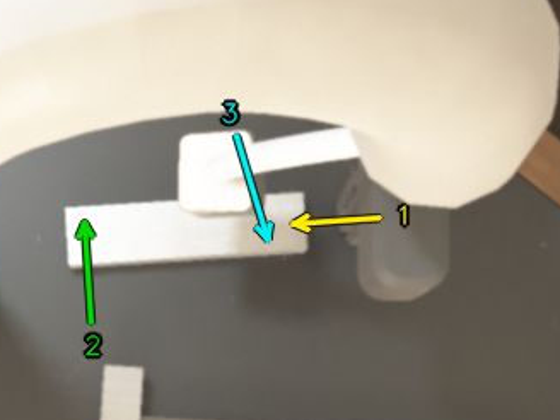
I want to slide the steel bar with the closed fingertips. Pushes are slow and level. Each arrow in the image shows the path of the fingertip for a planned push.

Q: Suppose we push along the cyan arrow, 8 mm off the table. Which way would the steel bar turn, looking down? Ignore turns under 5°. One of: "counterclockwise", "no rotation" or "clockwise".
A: clockwise
